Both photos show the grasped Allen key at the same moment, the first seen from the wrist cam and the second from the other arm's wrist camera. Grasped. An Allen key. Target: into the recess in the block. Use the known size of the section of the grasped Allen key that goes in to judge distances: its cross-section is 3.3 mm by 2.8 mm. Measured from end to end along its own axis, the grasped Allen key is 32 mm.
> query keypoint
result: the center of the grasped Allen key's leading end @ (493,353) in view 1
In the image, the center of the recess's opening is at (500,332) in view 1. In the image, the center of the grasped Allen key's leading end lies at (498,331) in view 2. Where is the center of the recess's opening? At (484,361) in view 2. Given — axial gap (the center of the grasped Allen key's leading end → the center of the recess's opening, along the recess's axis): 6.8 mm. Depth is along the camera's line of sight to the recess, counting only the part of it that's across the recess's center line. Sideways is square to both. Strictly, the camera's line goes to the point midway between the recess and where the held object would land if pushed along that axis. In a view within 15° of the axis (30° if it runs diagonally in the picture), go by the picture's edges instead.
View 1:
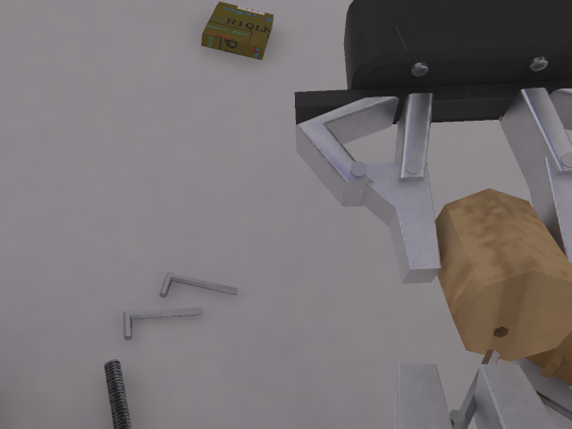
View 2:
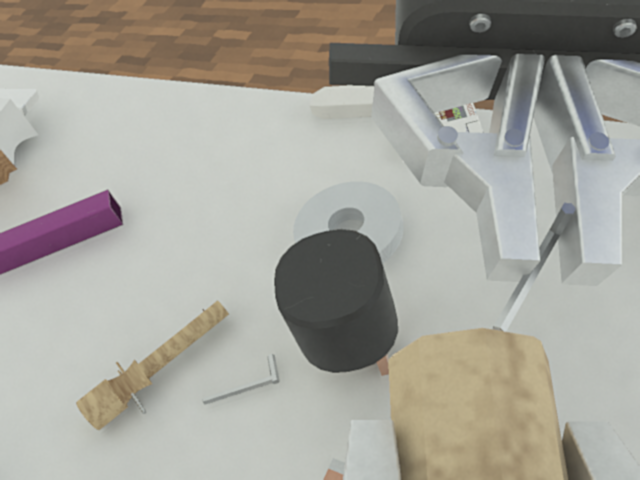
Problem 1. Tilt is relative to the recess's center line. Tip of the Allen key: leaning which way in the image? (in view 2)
Left
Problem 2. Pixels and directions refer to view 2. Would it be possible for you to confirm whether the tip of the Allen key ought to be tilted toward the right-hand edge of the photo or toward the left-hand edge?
It ought to be tilted toward the right-hand edge.
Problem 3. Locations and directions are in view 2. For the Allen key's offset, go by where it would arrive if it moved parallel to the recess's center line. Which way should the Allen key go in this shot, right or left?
It should go left.
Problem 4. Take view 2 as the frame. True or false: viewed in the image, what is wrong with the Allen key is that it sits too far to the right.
True
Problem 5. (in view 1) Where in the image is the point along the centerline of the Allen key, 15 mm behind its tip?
(473,397)
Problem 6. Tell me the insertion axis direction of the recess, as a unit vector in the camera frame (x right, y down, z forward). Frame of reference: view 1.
[-0.01, -0.55, 0.83]
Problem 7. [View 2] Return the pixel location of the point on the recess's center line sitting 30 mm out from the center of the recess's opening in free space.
(469,239)
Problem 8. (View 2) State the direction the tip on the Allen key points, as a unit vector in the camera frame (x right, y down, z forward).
[-0.56, 0.73, -0.39]
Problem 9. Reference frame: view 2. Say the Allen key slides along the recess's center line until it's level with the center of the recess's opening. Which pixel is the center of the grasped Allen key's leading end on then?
(502,361)
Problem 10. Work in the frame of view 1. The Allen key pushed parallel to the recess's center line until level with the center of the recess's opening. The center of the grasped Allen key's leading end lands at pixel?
(485,332)
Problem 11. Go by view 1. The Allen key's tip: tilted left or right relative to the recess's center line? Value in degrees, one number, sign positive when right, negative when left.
30
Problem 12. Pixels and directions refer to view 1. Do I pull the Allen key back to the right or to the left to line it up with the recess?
right
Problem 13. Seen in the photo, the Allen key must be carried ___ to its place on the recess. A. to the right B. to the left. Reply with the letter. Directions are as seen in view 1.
A
